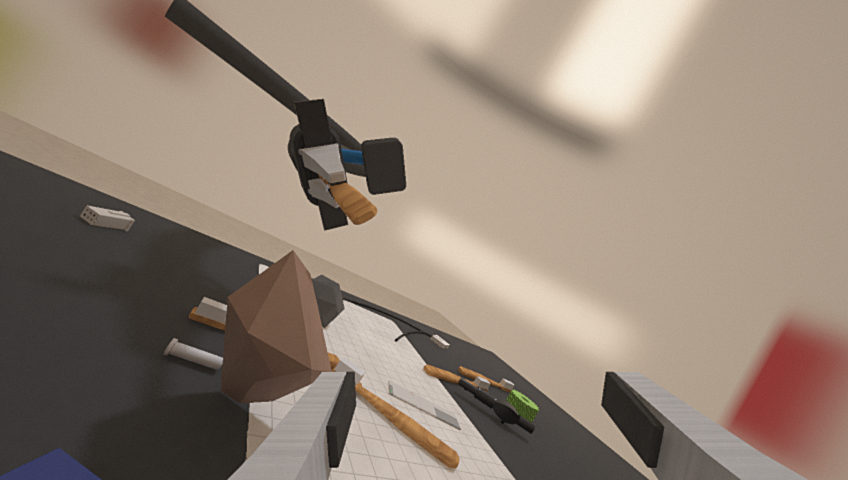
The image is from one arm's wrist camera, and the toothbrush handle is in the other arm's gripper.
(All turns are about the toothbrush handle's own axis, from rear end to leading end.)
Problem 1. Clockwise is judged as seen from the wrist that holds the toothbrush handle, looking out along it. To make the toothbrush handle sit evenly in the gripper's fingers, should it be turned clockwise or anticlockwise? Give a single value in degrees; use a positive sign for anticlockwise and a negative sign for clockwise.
17

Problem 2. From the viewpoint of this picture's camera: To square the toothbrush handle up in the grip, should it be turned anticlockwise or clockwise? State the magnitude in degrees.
clockwise, 17°

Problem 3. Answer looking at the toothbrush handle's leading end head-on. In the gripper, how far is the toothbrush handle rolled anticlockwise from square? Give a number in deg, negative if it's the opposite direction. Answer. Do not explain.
17
